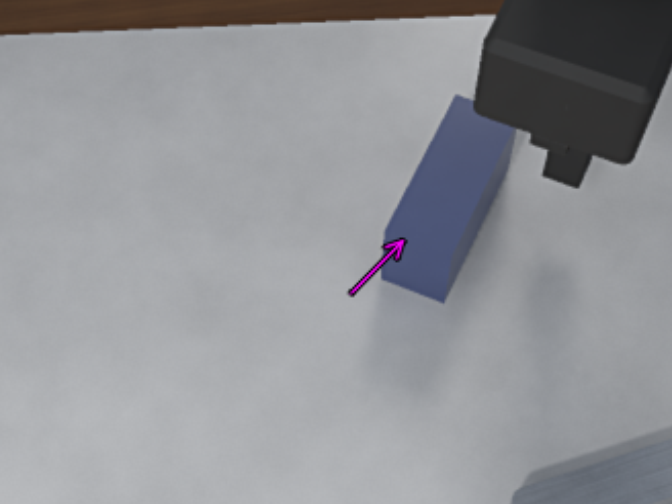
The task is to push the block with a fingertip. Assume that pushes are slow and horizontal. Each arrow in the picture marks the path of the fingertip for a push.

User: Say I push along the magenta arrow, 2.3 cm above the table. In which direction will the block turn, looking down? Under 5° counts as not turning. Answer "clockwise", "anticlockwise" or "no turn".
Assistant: no turn
